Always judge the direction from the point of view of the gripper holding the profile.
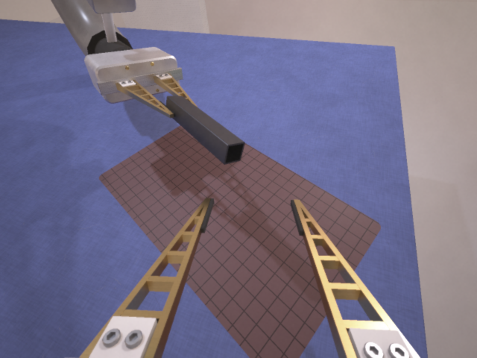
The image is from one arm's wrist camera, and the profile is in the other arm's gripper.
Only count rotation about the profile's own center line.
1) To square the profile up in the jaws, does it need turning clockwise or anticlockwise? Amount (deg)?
Clockwise, 12°
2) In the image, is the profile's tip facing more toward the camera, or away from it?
Toward
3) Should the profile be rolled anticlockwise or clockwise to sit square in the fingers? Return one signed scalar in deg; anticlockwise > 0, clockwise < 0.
-12
